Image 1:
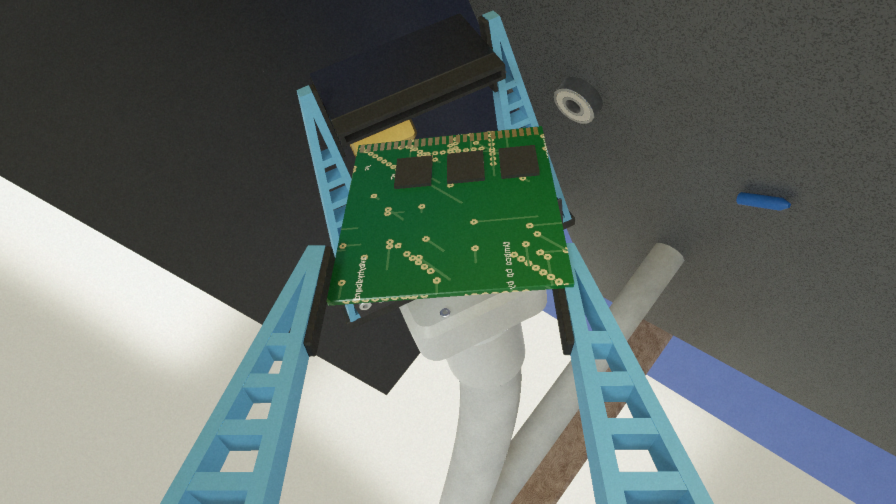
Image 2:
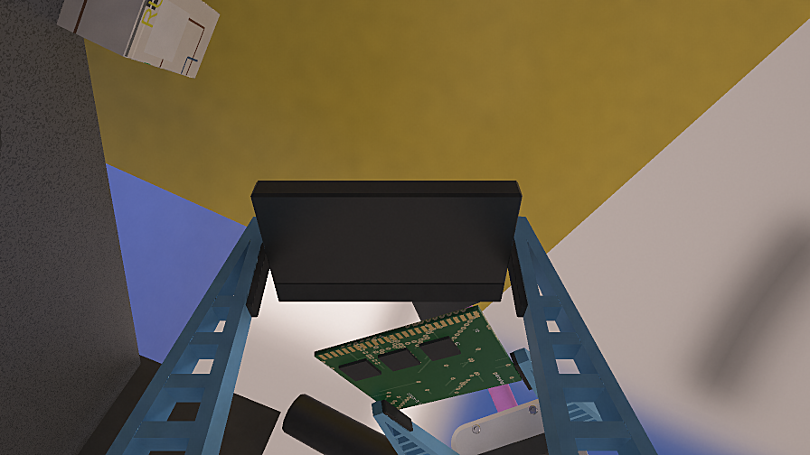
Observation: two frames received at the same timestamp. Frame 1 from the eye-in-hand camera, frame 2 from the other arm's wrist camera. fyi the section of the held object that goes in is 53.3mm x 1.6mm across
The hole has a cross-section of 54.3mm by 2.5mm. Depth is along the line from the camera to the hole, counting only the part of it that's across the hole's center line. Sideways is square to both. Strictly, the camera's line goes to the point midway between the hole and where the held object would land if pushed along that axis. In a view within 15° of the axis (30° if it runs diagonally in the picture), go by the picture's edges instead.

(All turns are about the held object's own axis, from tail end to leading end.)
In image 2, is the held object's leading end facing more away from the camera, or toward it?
toward
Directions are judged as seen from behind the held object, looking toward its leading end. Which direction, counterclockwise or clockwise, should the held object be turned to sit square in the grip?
clockwise
